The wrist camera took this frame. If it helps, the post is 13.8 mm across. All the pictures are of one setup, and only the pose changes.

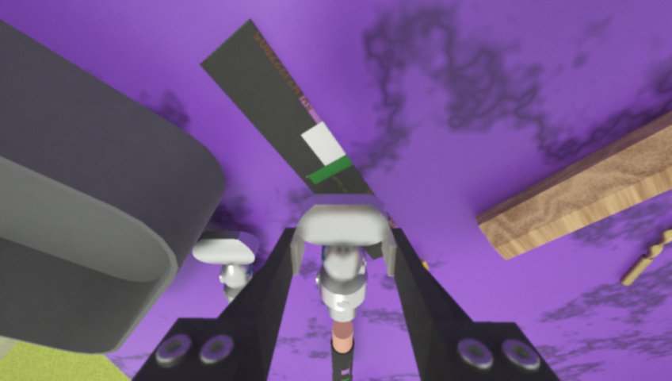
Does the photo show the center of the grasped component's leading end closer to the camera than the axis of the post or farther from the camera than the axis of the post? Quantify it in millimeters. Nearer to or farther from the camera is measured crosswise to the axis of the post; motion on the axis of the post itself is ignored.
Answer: 0.0 mm
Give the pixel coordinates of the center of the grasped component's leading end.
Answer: (342, 304)
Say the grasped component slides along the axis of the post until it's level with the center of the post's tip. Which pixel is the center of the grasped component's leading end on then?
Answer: (342, 327)

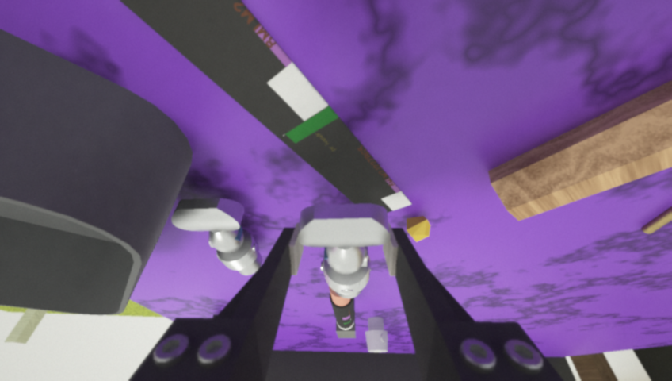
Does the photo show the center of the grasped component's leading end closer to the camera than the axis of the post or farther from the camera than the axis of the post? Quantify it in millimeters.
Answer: 0.6 mm closer
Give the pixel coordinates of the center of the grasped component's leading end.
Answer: (348, 281)
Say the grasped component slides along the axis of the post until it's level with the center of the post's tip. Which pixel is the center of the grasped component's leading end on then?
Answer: (348, 285)

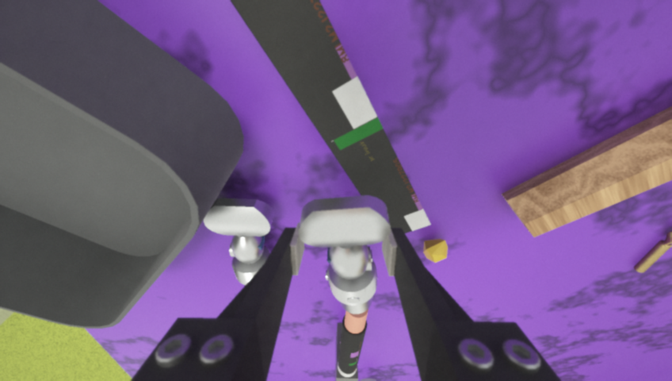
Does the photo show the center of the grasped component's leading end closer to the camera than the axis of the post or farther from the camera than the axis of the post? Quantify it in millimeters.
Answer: 0.9 mm closer
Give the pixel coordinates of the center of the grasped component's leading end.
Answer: (355, 296)
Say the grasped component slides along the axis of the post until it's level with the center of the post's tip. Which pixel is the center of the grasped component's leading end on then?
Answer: (354, 307)
